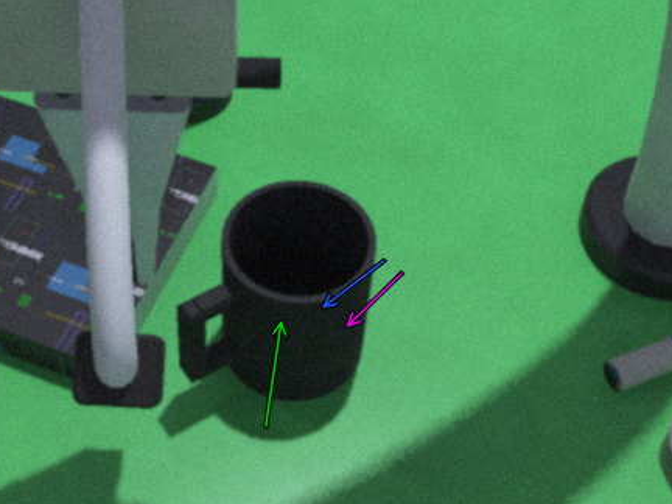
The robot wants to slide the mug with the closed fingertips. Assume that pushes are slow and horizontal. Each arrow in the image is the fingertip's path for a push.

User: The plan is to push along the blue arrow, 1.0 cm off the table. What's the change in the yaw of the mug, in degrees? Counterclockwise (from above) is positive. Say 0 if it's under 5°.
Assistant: 0
